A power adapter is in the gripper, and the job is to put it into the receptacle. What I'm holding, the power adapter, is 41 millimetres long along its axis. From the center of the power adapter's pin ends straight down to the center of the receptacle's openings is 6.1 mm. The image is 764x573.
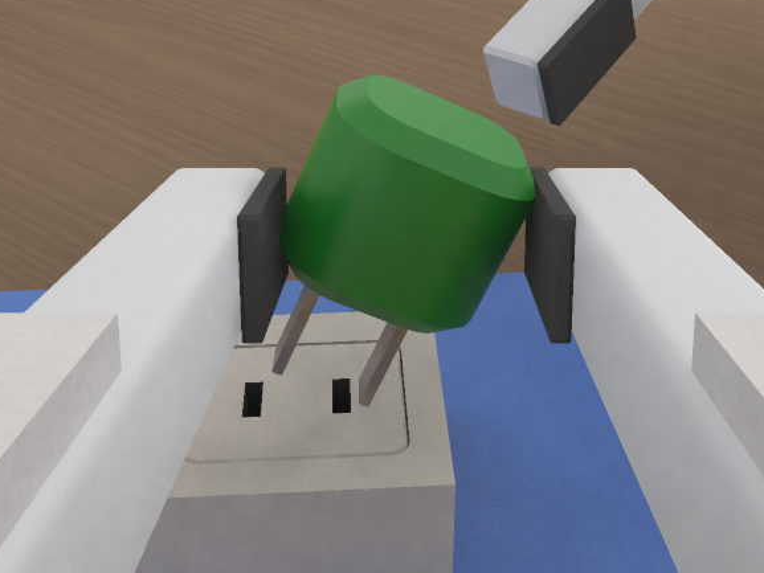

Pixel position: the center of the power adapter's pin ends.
x=320, y=379
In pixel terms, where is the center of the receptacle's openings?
x=297, y=397
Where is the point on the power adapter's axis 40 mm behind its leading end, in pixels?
x=443, y=126
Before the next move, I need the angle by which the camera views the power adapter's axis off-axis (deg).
60°
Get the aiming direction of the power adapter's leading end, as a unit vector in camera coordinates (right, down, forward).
[-0.41, 0.84, 0.35]
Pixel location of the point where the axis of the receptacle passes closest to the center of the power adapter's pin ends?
x=294, y=364
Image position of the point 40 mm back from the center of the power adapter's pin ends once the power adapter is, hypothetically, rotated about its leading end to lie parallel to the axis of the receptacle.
x=306, y=120
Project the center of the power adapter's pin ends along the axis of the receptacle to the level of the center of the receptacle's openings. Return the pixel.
x=322, y=412
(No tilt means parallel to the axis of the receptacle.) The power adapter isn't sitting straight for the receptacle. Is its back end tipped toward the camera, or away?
Away
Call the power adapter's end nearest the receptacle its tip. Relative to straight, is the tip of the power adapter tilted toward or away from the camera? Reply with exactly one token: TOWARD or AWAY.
TOWARD
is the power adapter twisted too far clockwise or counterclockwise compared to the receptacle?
clockwise
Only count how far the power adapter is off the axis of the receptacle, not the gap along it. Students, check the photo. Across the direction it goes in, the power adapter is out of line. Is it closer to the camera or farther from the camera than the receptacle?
Closer
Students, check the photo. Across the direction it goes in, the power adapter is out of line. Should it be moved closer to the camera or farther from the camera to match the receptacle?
Farther
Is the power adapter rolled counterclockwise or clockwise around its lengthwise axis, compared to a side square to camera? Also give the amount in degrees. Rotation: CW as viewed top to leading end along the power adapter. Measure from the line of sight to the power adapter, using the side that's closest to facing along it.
Counterclockwise, 11°
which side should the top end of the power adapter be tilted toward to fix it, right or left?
left
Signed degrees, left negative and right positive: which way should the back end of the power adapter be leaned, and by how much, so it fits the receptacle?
-25°
